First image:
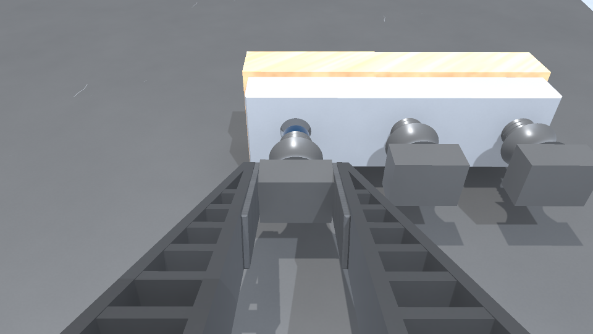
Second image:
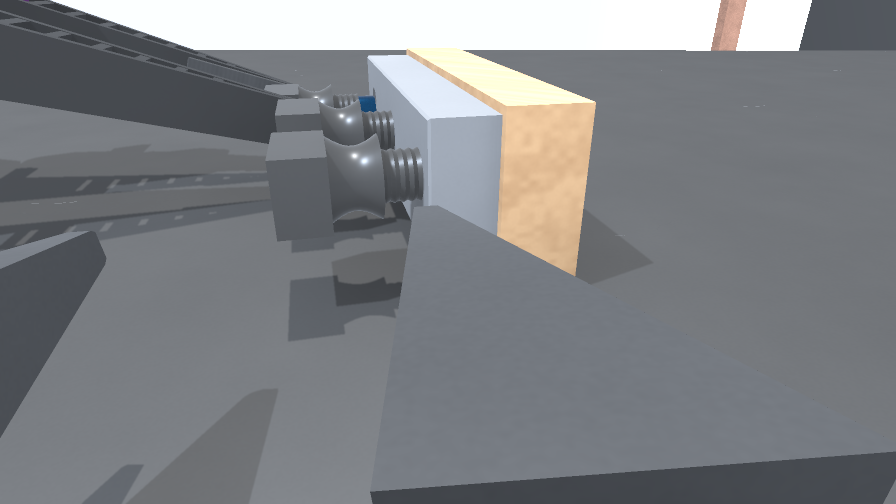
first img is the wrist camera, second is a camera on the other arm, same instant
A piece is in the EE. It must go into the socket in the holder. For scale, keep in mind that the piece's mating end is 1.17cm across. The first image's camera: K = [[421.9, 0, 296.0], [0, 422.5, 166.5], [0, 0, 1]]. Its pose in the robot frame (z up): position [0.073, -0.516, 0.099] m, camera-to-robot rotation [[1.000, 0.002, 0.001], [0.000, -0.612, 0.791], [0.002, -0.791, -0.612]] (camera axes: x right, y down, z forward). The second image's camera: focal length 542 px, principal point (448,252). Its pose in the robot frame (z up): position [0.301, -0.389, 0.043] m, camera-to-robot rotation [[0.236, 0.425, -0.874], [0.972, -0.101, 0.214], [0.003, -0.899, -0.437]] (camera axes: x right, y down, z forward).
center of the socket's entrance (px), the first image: (295,131)
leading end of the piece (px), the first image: (295,136)
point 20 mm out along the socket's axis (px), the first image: (295,159)
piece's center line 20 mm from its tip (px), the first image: (295,164)
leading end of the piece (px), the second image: (374,110)
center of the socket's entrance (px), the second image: (374,104)
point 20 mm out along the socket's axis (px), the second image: (325,106)
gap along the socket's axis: 0.1 mm
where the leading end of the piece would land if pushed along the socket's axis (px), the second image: (375,110)
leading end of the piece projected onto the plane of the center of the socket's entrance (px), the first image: (295,136)
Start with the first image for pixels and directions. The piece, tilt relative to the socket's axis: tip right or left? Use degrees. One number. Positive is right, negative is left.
0
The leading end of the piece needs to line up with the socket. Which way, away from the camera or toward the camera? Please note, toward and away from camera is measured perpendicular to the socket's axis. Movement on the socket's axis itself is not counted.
toward
